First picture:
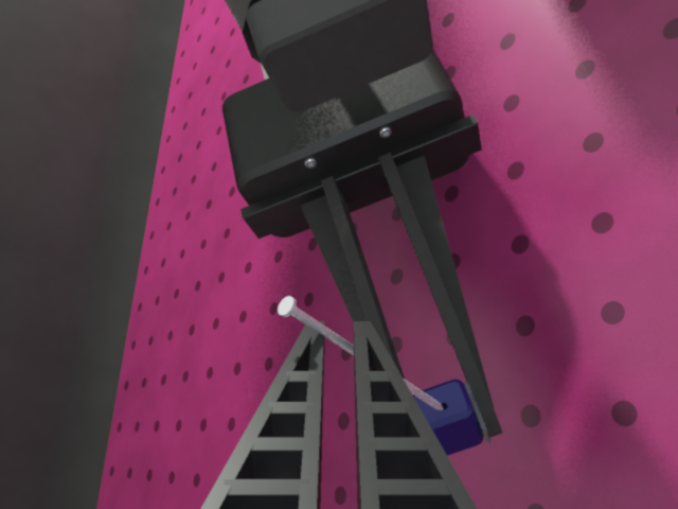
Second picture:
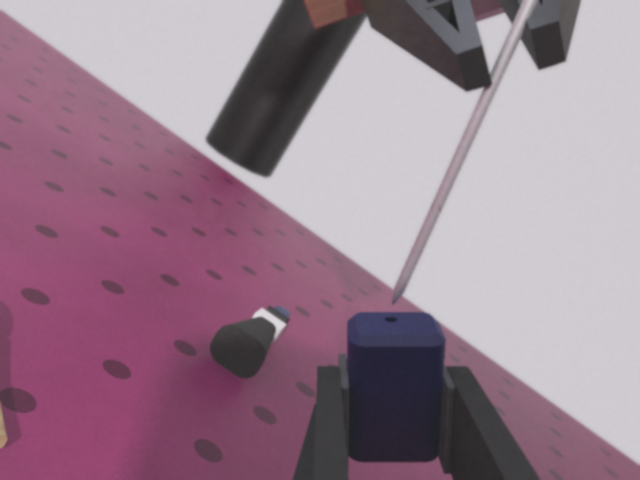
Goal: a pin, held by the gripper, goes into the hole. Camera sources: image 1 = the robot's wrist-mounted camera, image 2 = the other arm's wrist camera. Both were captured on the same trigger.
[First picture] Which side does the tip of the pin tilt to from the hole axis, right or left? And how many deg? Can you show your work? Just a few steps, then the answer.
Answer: Tip at [443, 409]
50 mm back along its center line: [340, 341]
If it were straight, that would be at [404, 328]
The difference has a component of 65.7 px left
At about 4.1 px/mm, that's 65.7 / 4.1 = 16.0 mm
Its tail end leans asin(16.0 / 50) = 19° that way, so its tip points right
So: right, 19°

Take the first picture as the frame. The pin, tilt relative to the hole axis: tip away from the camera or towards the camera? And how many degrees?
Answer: towards, 8°

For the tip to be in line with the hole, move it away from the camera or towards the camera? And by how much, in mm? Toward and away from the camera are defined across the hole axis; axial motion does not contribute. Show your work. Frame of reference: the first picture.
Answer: The first picture: tip at [443, 409], hole at [443, 406]
The second picture: tip at [392, 304], hole at [390, 319]
Let g be the gap along the axis, d the offset away from the first picture's camera, and s the offset to the right in the first picture
s ≈ -0.6 mm
In the first picture it looks -0.7 mm out along the axis: 0.41 g + 0.91 d = -0.7
In the second picture it looks 2.9 mm out along the axis: 0.91 g - 0.41 d - 0.09 s = 2.9
Solving: g = 2.3 mm, d = -1.8 mm
So: away, 1.8 mm
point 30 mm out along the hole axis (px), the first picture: [423, 362]
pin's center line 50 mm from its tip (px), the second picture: [506, 53]
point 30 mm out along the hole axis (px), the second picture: [396, 165]
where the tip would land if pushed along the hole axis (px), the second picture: [392, 315]
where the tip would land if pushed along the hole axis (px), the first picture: [444, 412]
